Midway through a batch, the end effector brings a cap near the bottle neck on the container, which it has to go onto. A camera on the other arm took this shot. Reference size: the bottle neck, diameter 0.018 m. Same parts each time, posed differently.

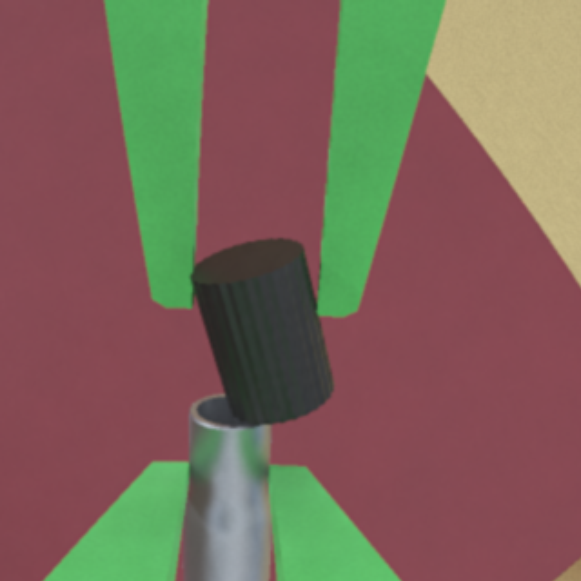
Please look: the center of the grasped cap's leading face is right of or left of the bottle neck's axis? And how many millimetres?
10.7 mm right

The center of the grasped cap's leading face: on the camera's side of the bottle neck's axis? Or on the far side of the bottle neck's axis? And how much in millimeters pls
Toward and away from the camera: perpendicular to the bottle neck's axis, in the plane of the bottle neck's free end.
1.1 mm to the far side

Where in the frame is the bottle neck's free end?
(230, 410)

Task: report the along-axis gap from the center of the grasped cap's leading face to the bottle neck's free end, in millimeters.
3.6

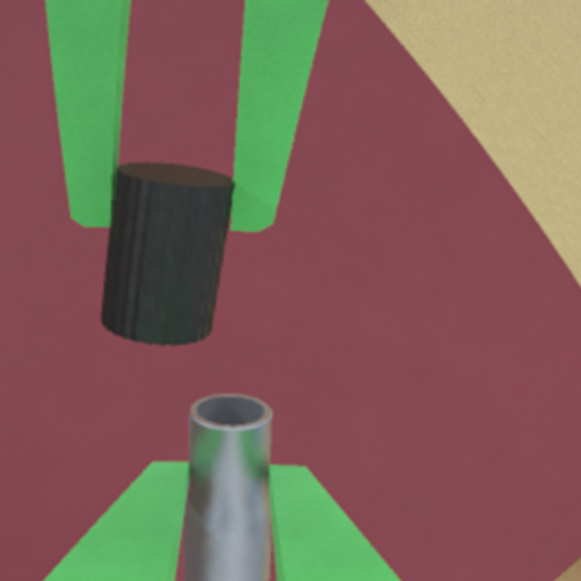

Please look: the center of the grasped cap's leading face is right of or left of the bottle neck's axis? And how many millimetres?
15.9 mm left

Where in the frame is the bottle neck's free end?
(230, 410)

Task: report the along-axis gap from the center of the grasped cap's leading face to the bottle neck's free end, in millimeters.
18.9

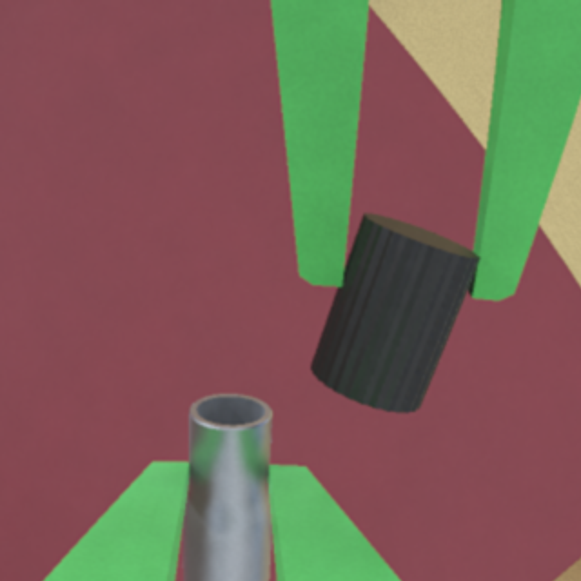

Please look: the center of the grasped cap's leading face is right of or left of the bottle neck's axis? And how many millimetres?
27.1 mm right

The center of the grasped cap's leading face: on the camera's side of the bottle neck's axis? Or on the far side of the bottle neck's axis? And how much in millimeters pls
10.1 mm to the camera's side

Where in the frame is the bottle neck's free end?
(230, 410)

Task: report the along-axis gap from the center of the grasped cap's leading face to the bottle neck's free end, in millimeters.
12.3

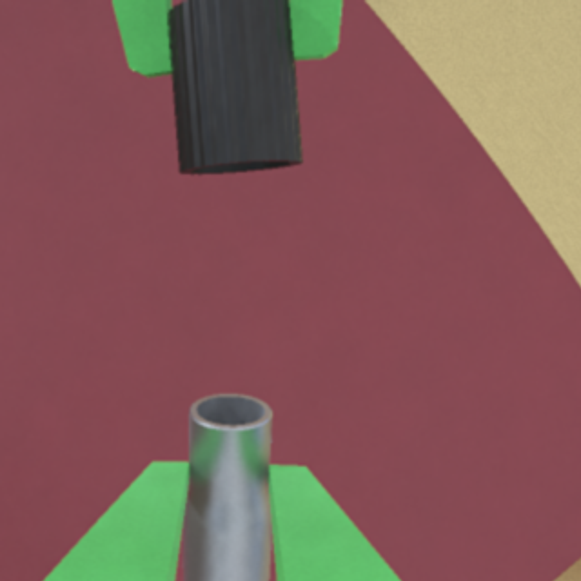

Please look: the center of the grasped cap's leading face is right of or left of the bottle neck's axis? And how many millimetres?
0.1 mm left

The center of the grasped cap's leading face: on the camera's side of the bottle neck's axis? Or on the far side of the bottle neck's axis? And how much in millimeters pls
3.5 mm to the camera's side

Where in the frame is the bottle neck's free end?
(230, 410)

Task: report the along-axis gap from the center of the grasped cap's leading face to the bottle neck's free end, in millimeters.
52.0

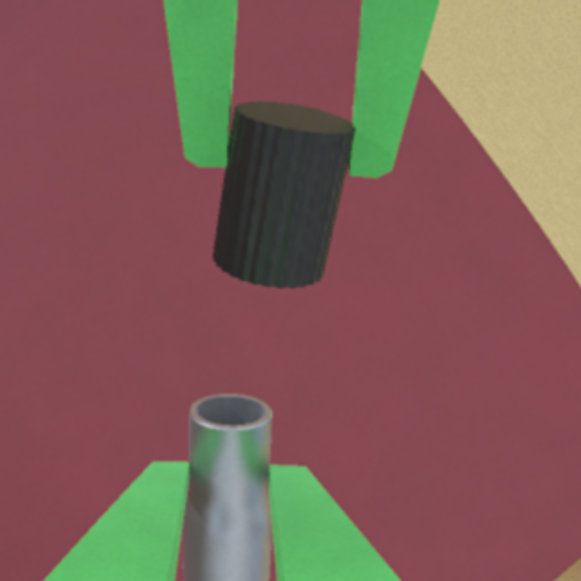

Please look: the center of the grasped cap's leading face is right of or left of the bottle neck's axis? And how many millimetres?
6.4 mm right

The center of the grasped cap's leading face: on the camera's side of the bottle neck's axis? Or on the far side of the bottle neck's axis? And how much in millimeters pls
4.6 mm to the far side

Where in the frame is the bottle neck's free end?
(230, 410)

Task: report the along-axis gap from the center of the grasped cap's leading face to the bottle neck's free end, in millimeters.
31.4

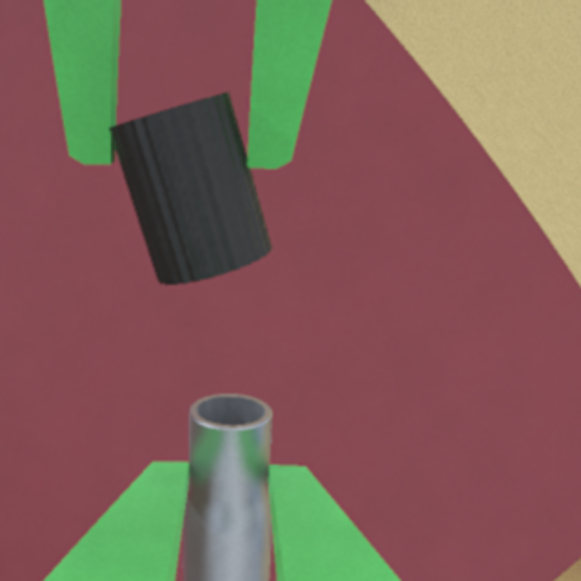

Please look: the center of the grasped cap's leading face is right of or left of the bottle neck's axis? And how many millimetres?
4.3 mm left

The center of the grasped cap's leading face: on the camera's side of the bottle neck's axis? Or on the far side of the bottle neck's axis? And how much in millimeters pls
3.5 mm to the camera's side

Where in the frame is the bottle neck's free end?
(230, 410)

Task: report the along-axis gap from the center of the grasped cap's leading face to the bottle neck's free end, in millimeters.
33.0

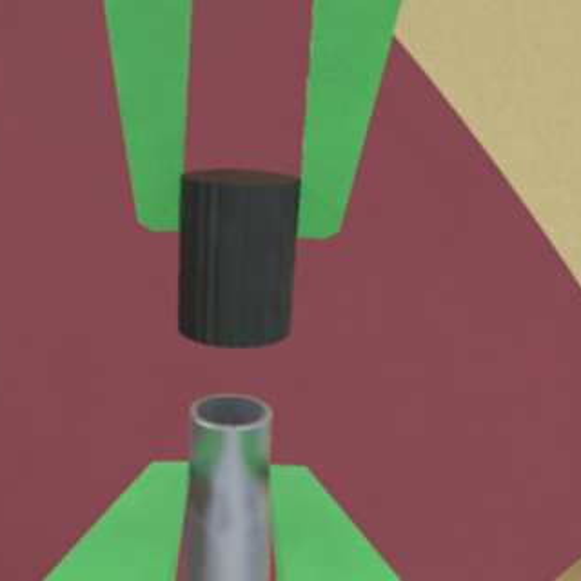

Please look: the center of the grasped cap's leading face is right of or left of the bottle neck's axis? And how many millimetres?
0.0 mm

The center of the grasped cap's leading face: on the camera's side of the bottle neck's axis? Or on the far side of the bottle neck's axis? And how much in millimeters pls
0.0 mm

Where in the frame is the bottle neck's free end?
(230, 410)

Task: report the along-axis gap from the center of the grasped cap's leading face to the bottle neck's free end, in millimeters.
18.4

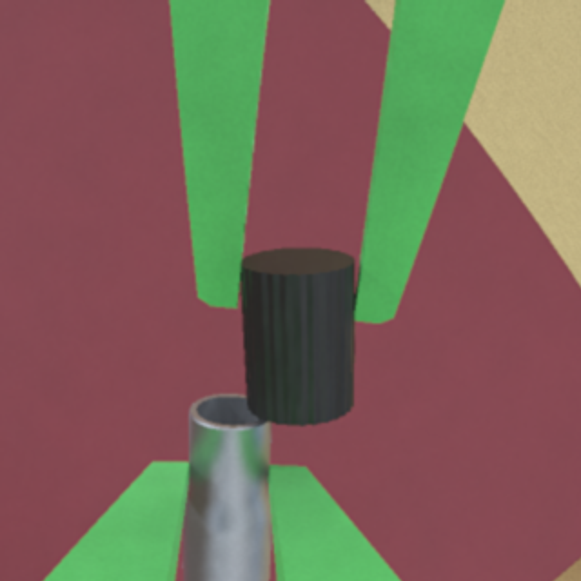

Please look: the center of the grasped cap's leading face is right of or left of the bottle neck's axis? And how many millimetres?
14.8 mm right

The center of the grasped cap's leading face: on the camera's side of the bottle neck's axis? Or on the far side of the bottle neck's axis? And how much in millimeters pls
1.4 mm to the far side

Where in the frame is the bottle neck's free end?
(230, 410)

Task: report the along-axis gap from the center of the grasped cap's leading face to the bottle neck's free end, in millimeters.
2.0
